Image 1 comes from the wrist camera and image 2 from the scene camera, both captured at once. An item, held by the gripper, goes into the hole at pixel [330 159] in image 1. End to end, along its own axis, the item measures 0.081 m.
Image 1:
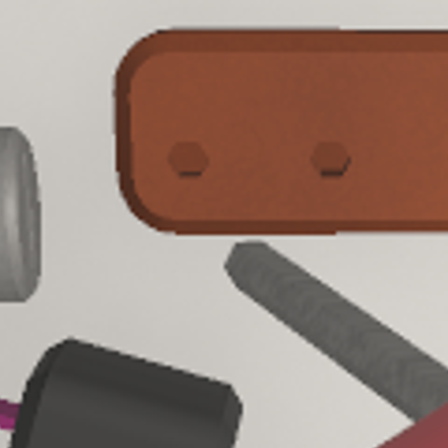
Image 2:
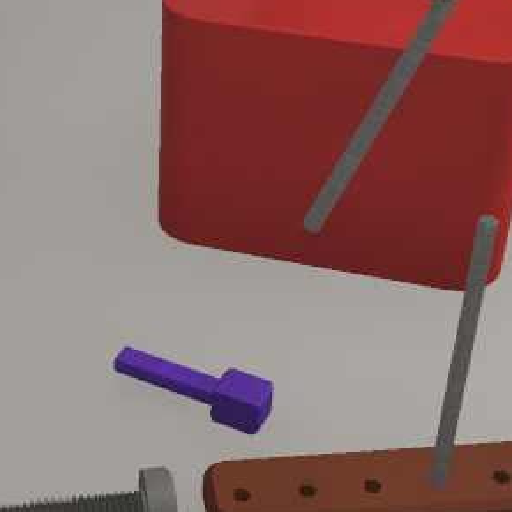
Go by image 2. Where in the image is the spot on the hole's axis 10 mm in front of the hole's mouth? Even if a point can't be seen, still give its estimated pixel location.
(310, 460)
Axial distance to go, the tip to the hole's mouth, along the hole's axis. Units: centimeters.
7.5 cm
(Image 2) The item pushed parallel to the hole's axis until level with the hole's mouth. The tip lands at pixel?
(284, 484)
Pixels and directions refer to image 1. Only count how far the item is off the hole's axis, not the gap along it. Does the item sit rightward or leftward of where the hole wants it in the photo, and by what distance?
Leftward, 5 mm
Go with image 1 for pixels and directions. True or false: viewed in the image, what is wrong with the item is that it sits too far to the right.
False
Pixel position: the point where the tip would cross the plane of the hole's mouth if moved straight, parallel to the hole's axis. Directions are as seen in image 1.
(284, 135)
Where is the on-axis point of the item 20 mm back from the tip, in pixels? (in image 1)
(334, 325)
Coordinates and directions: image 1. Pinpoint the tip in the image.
(247, 263)
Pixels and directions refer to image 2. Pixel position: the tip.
(310, 226)
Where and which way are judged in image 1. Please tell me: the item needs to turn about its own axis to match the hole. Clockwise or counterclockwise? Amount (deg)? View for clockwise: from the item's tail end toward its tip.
0°
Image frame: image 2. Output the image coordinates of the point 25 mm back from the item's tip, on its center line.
(368, 130)
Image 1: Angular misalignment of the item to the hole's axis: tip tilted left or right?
left
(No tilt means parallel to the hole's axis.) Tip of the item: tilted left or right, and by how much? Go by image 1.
Left by 21°
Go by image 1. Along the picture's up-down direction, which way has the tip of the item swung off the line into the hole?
Upward
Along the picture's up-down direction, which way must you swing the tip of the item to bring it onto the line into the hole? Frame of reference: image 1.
Downward
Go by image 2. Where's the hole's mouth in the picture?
(307, 490)
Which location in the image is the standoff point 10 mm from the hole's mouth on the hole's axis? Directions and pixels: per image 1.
(328, 173)
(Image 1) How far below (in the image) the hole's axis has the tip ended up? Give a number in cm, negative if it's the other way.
-0.3
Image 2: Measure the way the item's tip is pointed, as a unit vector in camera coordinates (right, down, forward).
[-0.36, 0.71, 0.60]
